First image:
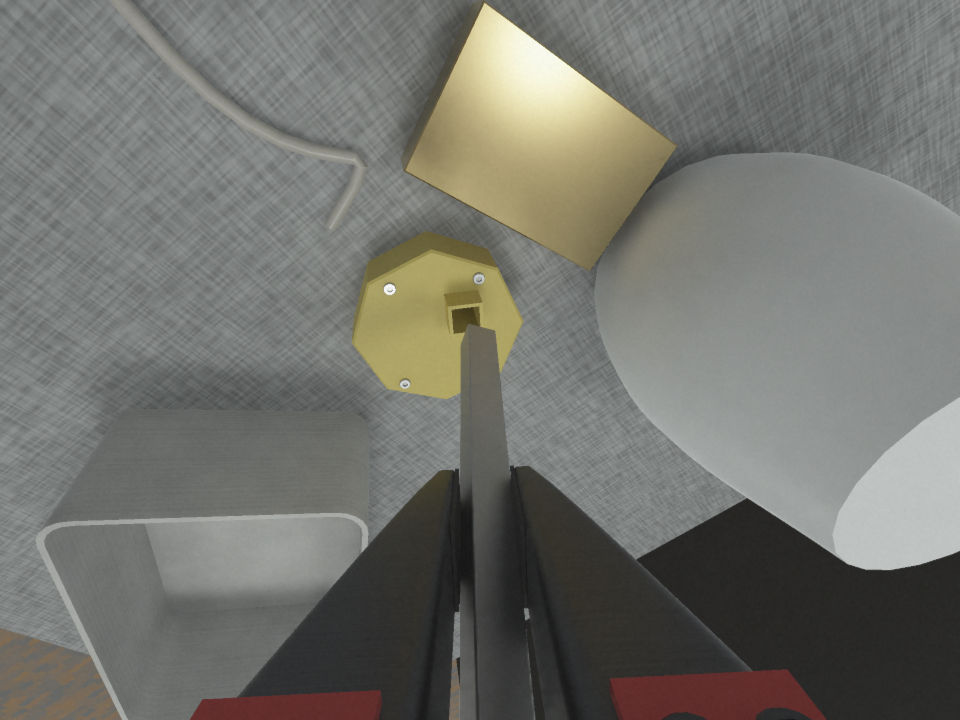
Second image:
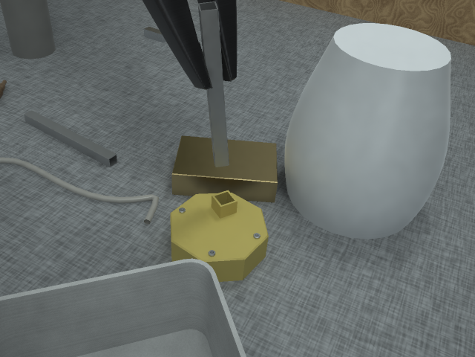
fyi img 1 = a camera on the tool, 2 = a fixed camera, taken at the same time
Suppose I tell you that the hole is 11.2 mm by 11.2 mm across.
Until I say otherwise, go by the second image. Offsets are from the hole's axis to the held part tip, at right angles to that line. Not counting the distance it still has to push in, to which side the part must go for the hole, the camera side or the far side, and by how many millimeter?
To the camera side, 7 mm.
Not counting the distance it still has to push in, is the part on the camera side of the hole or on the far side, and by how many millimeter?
On the far side, 7 mm.
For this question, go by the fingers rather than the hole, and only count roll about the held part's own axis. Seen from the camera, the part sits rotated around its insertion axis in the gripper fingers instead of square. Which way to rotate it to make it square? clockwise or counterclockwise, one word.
counterclockwise
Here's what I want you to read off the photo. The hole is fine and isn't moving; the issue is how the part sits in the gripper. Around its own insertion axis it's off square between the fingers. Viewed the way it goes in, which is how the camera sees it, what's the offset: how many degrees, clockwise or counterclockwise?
20 degrees clockwise
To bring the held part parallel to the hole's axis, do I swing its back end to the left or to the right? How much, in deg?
6° right
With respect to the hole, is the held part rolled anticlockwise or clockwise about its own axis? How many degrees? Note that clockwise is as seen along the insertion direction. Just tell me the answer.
20° clockwise
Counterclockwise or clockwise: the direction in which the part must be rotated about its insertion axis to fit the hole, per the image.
counterclockwise
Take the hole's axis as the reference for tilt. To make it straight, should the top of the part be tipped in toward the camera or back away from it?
It should be tipped 6 degrees back away from the camera.
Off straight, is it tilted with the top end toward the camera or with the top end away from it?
Top toward
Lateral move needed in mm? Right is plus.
4 mm
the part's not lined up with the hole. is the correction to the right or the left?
to the right
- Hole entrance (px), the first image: (466, 320)
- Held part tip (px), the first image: (477, 338)
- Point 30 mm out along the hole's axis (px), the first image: (479, 361)
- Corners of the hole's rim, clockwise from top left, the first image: (451, 309), (479, 306), (480, 330), (453, 333)
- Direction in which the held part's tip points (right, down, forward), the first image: [-0.03, -0.59, 0.80]
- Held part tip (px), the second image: (221, 161)
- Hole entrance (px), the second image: (224, 198)
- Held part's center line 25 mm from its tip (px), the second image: (218, 134)
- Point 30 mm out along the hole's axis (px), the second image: (226, 166)
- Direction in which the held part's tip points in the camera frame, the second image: [0.03, 0.71, 0.70]
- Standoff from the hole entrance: 28 mm
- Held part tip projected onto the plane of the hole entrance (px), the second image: (219, 191)
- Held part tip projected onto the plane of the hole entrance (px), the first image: (465, 302)
